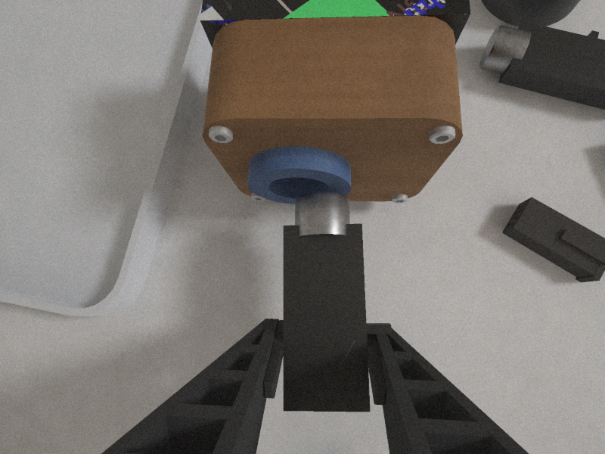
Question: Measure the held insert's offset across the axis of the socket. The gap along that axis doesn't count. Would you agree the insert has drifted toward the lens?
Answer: No

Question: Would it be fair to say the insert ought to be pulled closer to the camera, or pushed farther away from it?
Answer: pulled

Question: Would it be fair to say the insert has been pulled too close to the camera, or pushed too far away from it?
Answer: pushed

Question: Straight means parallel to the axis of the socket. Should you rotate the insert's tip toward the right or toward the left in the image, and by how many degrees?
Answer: Toward the right, 3°

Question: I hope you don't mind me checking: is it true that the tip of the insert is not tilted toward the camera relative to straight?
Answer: No

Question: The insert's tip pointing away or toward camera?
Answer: toward

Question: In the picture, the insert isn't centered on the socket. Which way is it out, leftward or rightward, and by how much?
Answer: Rightward, 6.4 mm
